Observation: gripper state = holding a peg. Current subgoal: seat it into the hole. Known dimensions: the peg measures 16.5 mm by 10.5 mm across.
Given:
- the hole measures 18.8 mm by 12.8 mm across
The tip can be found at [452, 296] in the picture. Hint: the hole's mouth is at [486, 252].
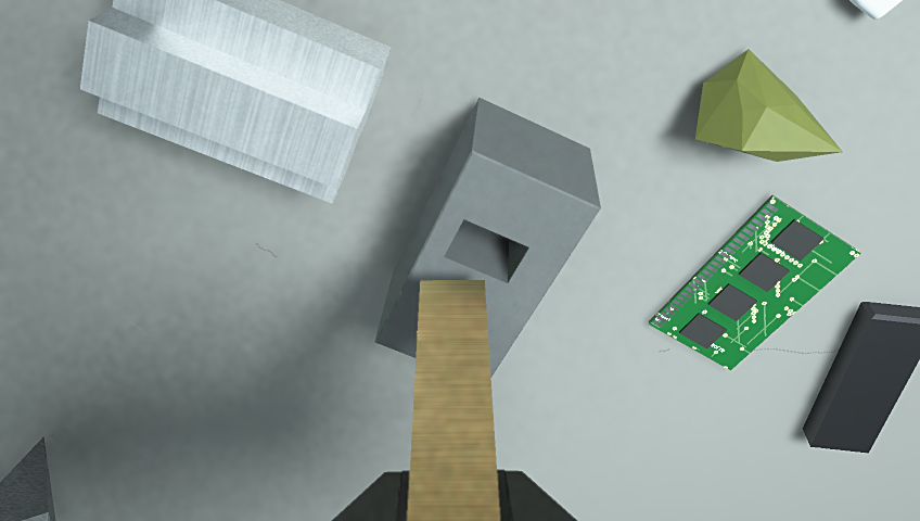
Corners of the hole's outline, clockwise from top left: [463, 219], [529, 247], [507, 283], [443, 256]

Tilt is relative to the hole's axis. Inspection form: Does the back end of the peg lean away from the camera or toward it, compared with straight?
The back end leans 1.6° away from the camera.

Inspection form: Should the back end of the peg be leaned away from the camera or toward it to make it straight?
The back end should be leaned 1.6° toward the camera.
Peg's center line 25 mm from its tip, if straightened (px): [444, 359]

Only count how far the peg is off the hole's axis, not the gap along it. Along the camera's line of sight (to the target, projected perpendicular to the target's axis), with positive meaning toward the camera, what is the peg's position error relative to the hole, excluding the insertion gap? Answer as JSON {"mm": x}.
{"mm": -9}

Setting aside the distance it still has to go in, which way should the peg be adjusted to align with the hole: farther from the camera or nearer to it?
Nearer
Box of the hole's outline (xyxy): [443, 219, 529, 283]

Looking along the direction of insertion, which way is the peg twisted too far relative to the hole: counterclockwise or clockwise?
counterclockwise

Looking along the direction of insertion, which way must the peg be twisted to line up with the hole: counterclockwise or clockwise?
clockwise
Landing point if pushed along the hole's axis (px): [454, 278]
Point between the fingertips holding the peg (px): [453, 480]

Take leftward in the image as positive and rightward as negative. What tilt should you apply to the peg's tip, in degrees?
-4.8°
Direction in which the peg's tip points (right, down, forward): [-0.01, -0.57, 0.82]
